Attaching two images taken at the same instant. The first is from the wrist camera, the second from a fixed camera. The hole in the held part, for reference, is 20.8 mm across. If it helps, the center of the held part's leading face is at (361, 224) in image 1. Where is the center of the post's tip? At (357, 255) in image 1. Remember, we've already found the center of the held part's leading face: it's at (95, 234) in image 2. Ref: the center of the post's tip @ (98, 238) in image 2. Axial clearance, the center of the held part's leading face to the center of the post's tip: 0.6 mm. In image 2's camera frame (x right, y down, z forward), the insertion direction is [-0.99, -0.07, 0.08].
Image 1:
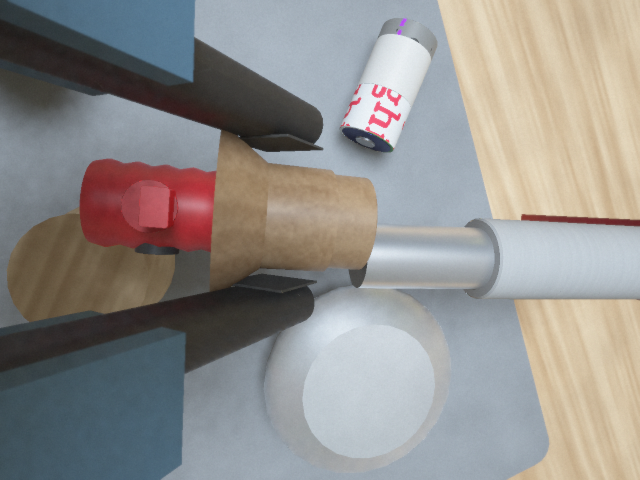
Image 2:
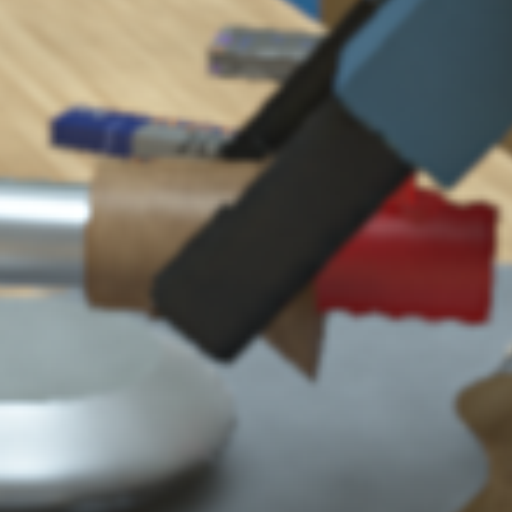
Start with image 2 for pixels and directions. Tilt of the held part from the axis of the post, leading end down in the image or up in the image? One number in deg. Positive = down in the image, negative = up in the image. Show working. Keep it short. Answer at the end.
Leading end at (95, 234)
50 mm back along its center line: (386, 256)
If it were straight, that would be at (386, 253)
The difference has a component of 3.4 px down in the image
At about 5.89 px/mm, that's 3.4 / 5.89 = 0.6 mm
Its back end leans asin(0.6 / 50) = 1° that way, so its leading end points up in the image
So: -1
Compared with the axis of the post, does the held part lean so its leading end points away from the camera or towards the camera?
away
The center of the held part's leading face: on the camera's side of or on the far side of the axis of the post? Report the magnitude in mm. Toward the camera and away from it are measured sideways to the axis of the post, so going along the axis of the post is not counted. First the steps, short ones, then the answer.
Image 2: leading end at (95, 234), post at (98, 238)
Image 1: leading end at (361, 224), post at (357, 255)
Let g be the gap along the axis, d the offset away from image 2's camera, and s the offset downward in image 2
s ≈ -0.7 mm
In image 2 it looks -0.6 mm out along the axis: 0.99 g + 0.12 d = -0.6
In image 1 it looks -8.8 mm across the axis (down is positive): 0.89 d - 0.45 s = -8.8
Solving: g = 0.6 mm, d = -10.2 mm
So: camera's side, 10.2 mm
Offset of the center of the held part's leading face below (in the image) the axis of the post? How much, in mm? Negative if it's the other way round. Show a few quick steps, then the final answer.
Leading end at (95, 234), post at (98, 238)
Gap along the axis ≈ 0.6 mm
Pushed straight on, it lands at (91, 234)
Its miss has a component of 3.8 px up in the image
Scale that way ≈ 5.79 px/mm
Offset = 3.8 / 5.79 = 0.7 mm
So: -0.7
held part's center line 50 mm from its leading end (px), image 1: (174, 208)
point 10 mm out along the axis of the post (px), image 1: (323, 254)
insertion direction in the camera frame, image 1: [0.98, 0.03, 0.21]
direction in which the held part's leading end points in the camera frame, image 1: [0.97, 0.07, 0.22]
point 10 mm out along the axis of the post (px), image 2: (155, 242)
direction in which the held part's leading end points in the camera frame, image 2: [-0.99, -0.08, 0.11]
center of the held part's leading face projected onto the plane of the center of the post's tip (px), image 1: (363, 224)
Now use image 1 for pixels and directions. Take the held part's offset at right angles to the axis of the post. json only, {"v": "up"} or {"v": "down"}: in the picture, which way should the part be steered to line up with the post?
{"v": "down"}
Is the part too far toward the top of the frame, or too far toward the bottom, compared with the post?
Too far toward the top
